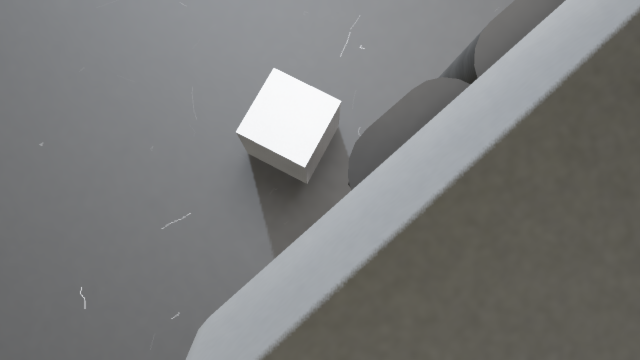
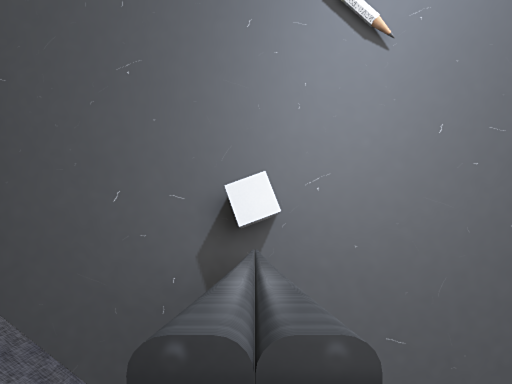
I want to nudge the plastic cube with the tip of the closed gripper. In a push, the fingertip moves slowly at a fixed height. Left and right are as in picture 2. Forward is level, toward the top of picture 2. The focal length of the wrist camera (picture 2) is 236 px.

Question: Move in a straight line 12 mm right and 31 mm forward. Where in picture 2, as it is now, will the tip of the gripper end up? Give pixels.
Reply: [272, 211]

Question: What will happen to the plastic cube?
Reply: It slides, and turns counterclockwise by about 25° (seen from above).

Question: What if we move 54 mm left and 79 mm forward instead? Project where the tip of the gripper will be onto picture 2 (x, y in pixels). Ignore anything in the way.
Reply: [182, 146]
